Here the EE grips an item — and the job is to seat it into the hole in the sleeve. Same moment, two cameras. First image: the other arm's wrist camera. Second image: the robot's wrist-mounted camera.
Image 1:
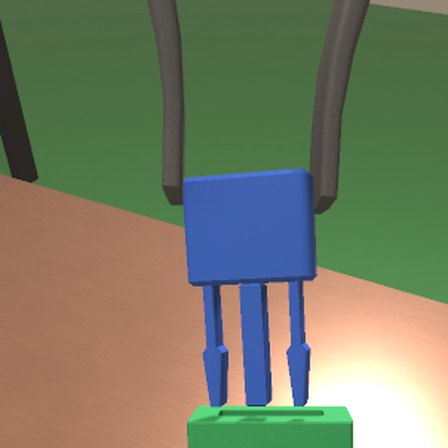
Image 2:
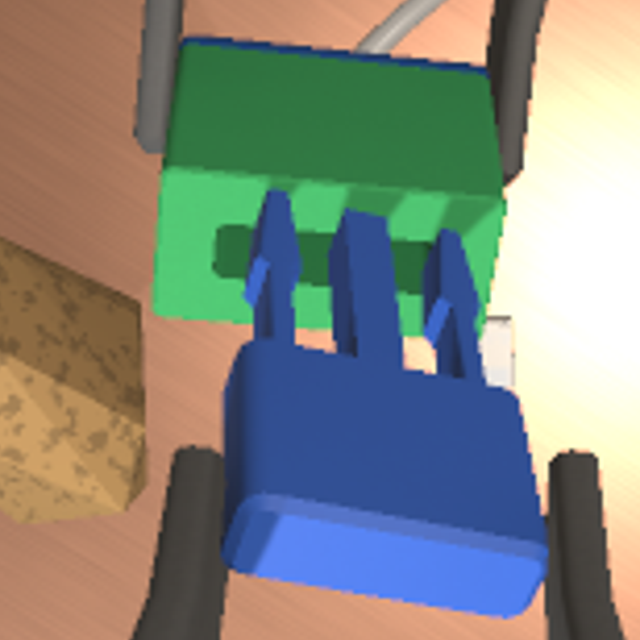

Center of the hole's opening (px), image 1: (271, 412)
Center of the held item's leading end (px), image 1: (259, 404)
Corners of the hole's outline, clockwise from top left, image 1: (220, 409), (322, 409), (324, 415), (217, 415)
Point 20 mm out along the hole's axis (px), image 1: (270, 326)
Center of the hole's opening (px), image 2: (327, 260)
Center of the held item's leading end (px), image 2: (356, 233)
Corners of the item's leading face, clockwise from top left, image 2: (267, 187), (460, 232), (441, 278), (251, 235)
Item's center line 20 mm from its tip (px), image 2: (368, 350)
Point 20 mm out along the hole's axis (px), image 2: (326, 374)
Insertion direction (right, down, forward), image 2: [-0.07, -0.55, 0.83]
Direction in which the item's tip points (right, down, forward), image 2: [-0.11, -0.56, 0.82]
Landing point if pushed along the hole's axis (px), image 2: (356, 217)
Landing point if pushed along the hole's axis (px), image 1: (259, 417)
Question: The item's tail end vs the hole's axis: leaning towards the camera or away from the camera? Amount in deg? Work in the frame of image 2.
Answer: 0.7° away
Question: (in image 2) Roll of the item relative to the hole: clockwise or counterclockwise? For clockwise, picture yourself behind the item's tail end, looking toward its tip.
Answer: Clockwise
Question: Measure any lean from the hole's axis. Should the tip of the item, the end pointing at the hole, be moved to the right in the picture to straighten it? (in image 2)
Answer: Yes
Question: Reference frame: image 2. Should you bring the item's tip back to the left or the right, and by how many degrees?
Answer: The right, 2.6°
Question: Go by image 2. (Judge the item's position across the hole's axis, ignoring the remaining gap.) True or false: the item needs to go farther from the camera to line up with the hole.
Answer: True
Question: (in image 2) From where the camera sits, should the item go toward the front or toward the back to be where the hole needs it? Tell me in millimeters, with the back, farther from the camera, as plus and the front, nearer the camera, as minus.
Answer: +5.5 mm
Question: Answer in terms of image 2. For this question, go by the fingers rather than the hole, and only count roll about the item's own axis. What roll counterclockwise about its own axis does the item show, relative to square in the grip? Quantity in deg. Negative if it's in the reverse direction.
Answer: -17.9
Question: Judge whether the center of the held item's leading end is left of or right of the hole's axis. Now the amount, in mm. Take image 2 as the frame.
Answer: 3.2 mm right
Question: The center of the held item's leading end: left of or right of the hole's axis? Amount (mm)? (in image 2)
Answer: 3.2 mm right
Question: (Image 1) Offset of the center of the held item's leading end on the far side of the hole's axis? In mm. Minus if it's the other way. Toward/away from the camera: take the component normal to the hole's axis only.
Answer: -5.7
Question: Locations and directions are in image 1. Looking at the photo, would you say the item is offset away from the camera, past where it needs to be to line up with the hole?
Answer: No
